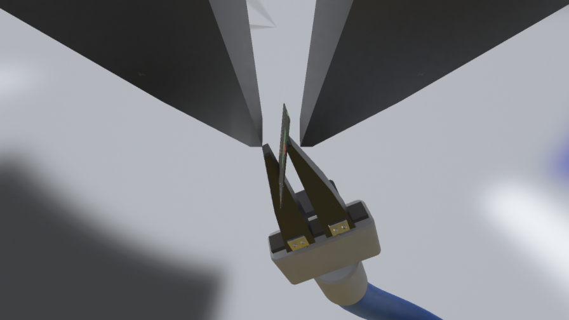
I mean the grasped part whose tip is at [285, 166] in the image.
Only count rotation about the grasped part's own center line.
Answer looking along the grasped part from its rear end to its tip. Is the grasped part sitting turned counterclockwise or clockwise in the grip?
Counterclockwise
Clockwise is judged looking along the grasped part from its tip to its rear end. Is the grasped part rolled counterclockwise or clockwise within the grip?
Clockwise
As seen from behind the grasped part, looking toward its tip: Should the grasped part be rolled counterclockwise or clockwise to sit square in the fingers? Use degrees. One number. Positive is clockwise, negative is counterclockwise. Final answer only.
28
